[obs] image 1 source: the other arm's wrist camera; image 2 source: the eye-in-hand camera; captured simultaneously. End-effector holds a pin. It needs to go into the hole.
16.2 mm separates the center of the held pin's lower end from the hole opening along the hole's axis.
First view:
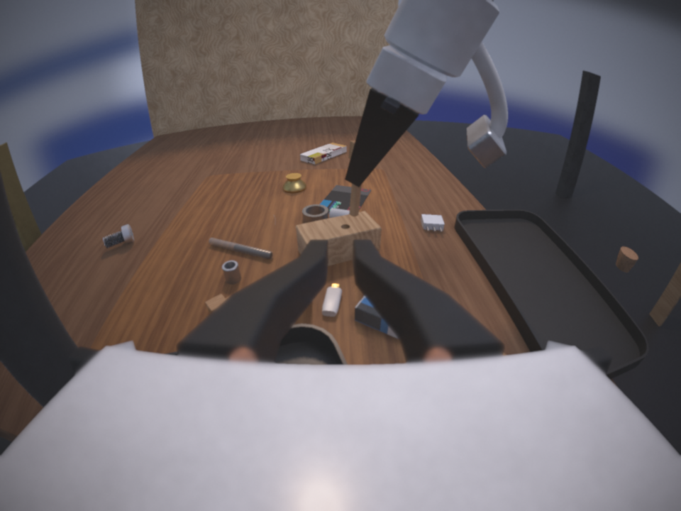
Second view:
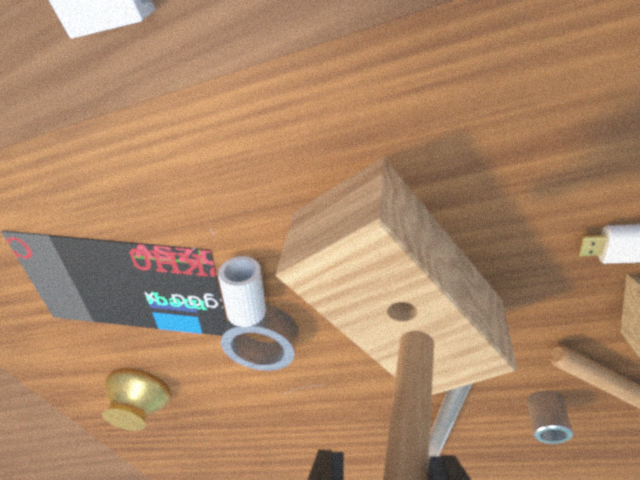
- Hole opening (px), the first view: (345,226)
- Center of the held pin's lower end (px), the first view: (353,215)
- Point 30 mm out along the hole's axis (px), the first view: (345,199)
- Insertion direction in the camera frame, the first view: [0.01, 0.80, 0.59]
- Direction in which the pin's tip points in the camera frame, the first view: [-0.07, 0.85, 0.53]
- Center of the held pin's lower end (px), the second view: (417,338)
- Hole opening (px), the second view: (402,312)
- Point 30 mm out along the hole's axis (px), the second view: (402,403)
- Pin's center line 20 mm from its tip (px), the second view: (411,406)
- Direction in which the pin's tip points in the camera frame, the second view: [0.22, -0.62, 0.76]
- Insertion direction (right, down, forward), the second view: [0.12, -0.66, 0.74]
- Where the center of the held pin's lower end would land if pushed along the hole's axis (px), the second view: (415,292)
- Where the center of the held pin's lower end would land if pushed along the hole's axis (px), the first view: (353,229)
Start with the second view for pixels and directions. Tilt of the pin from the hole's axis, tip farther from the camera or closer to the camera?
Farther
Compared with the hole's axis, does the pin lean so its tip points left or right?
Right
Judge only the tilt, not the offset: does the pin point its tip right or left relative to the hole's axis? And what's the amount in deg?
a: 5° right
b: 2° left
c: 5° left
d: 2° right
a
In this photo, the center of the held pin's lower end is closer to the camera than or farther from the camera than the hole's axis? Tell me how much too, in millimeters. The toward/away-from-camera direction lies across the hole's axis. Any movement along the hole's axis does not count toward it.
9 mm closer
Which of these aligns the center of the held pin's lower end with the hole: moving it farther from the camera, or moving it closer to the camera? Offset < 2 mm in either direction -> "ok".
Farther
